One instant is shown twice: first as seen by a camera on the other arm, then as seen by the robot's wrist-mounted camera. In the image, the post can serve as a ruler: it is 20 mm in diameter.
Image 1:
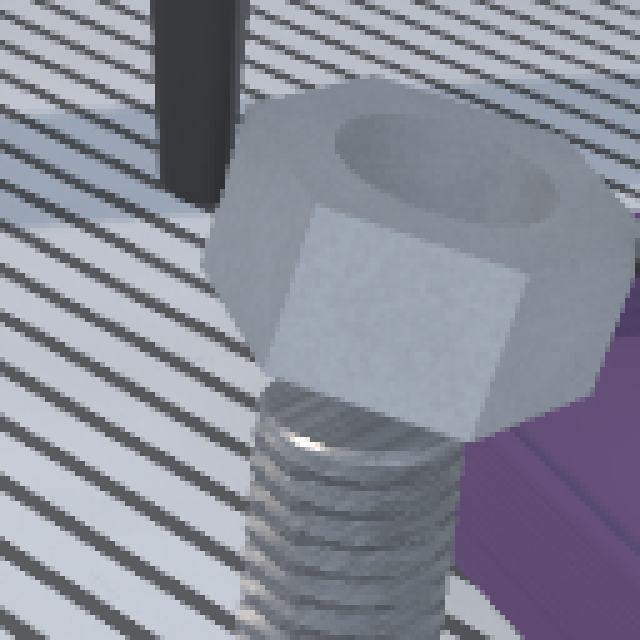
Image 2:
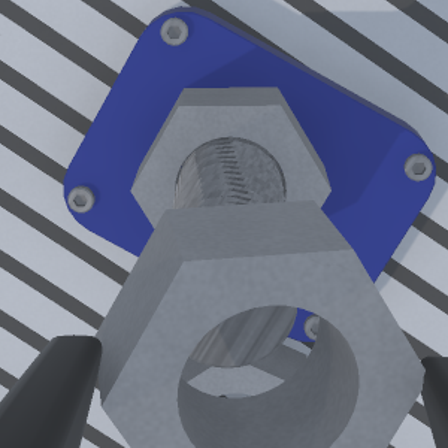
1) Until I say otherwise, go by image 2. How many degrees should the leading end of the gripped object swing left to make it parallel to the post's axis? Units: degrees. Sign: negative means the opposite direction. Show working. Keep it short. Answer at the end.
Leading end at [240, 324]
10 mm back along its center line: [256, 361]
If it were straight, that would be at [240, 360]
The difference has a component of 16.1 px right
At about 8.56 px/mm, that's 16.1 / 8.56 = 1.9 mm
Its rear end leans asin(1.9 / 10) = 11° that way, so its leading end points left
Answer: -11
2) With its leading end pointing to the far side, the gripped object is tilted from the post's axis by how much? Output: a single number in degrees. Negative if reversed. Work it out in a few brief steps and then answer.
Leading end at [240, 324]
10 mm back along its center line: [256, 361]
If it were straight, that would be at [240, 360]
The difference has a component of 1.1 px to the far side
At about 7.91 px/mm, that's 1.1 / 7.91 = 0.1 mm
Its rear end leans asin(0.1 / 10) = 1° that way, so its leading end points to the near side
Answer: -1
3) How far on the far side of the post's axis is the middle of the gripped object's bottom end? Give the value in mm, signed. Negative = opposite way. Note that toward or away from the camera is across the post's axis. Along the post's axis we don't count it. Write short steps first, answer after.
Image 2: leading end at [240, 324], post at [226, 304]
Image 1: leading end at [392, 332], post at [362, 406]
Let g be the gap along the axis, d the offset away from image 2's camera, and s the offset to the right in image 2
s ≈ 1.9 mm
In image 2 it looks 2.4 mm out along the axis: 0.4 g + 0.92 d - 0.02 s = 2.4
In image 1 it looks 7.0 mm out along the axis: 0.9 g - 0.44 d - 0.06 s = 7.0
Solving: g = 7.6 mm, d = -0.6 mm
Answer: -0.6
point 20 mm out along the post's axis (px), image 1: [383, 206]
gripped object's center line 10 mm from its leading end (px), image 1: [424, 237]
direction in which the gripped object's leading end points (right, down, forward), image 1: [-0.24, 0.87, 0.43]
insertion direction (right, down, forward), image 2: [0.04, -0.20, 0.98]
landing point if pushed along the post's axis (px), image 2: [240, 299]
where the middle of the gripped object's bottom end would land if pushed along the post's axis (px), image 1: [384, 406]
